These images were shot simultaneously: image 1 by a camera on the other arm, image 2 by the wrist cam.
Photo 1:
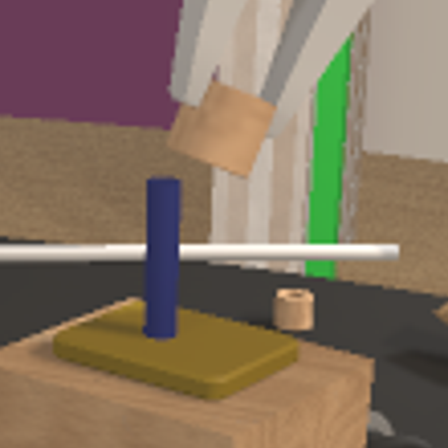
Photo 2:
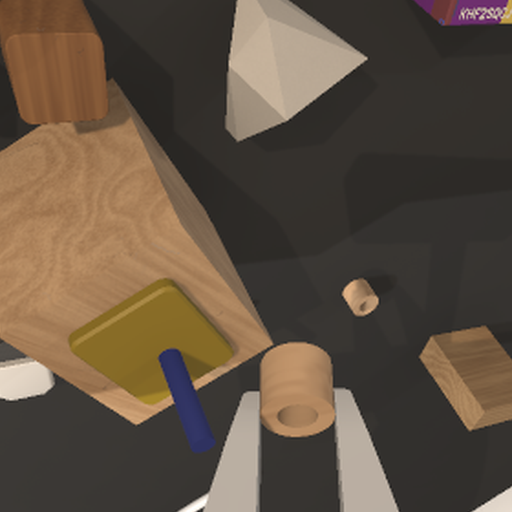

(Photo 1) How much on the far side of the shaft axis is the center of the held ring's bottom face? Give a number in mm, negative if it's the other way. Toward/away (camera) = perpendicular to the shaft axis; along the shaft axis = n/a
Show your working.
Photo 1: leading end at x=206, y=162, shaft at x=164, y=180
Photo 2: leading end at x=296, y=364, shaft at x=203, y=445
Let g be the gap along the axis, d the offset away from photo 1's camera, and s the offset to the right in photo 1
s ≈ 6.8 mm
In photo 1 it looks 3.0 mm out along the axis: 0.98 g + 0.21 d = 3.0
In photo 2 it looks 21.8 mm across the axis (right is positive): -0.62 d - 0.79 s = 21.8
Solving: g = 12.5 mm, d = -43.8 mm
Answer: -43.8
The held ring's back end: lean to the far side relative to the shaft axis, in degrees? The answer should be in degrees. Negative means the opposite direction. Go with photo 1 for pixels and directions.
+10
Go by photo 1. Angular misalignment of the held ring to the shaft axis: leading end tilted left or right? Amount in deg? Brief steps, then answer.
Leading end at x=206, y=162
10 mm back along its center line: x=230, y=102
If it were straight, that would be at x=208, y=98
The difference has a component of 22.5 px right
At about 6.67 px/mm, that's 22.5 / 6.67 = 3.4 mm
Its back end leans asin(3.4 / 10) = 20° that way, so its leading end points left
Answer: 20 deg left
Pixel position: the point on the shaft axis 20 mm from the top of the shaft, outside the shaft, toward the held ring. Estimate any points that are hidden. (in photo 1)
x=167, y=74
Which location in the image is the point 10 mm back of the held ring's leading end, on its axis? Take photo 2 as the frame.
x=297, y=407
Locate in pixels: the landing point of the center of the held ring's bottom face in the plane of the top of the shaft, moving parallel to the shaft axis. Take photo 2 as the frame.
x=271, y=317
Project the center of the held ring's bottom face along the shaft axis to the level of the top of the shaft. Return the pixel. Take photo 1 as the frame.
x=202, y=242
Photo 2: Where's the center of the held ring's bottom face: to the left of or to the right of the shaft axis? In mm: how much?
25.3 mm right
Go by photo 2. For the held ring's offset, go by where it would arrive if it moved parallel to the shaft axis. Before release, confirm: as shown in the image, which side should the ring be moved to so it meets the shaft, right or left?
Left
